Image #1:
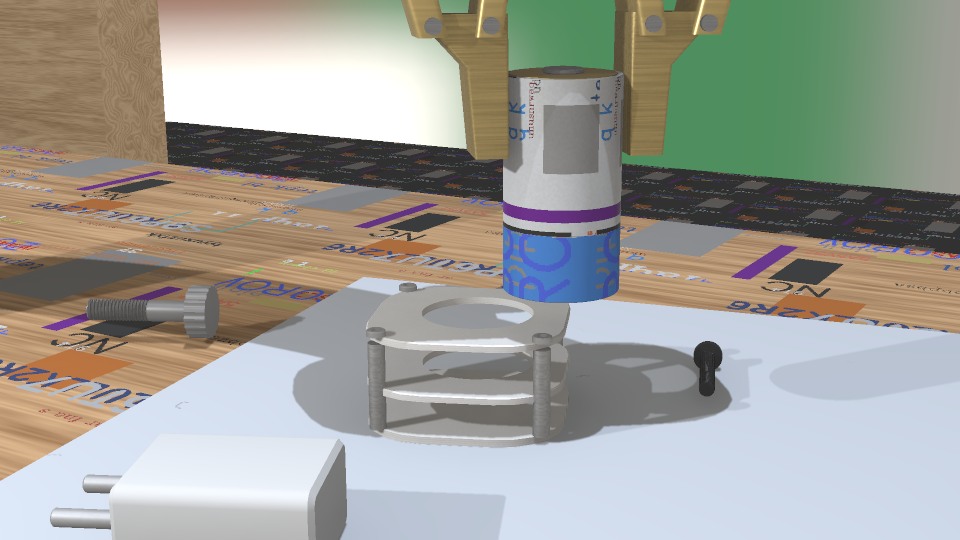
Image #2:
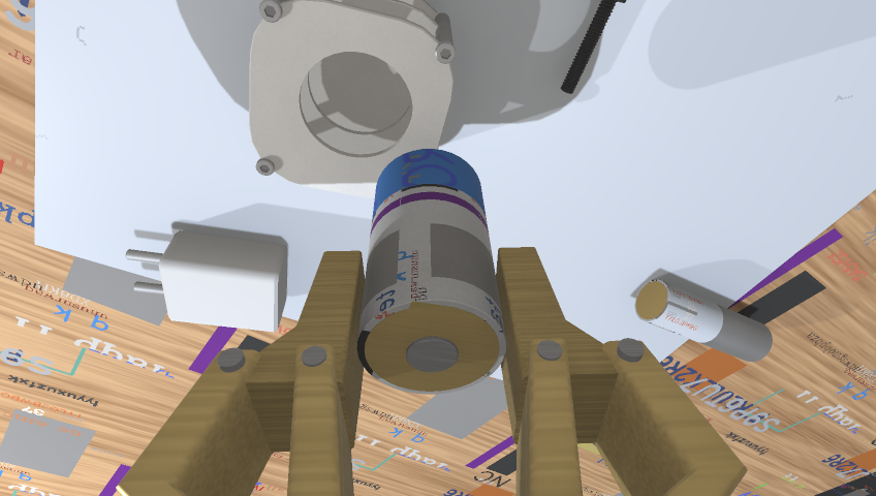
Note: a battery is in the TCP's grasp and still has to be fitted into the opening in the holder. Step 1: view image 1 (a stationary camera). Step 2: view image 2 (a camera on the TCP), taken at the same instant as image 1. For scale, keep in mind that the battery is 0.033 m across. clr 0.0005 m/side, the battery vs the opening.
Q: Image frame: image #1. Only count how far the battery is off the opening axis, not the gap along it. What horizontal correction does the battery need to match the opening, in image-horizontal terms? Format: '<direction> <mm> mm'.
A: left 24 mm

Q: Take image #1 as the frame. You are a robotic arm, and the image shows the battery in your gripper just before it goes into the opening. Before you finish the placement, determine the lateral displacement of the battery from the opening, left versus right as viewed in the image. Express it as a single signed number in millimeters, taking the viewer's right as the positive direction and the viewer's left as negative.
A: +24 mm

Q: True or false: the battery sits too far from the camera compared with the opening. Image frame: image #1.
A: False

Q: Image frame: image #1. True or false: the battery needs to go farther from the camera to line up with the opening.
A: True
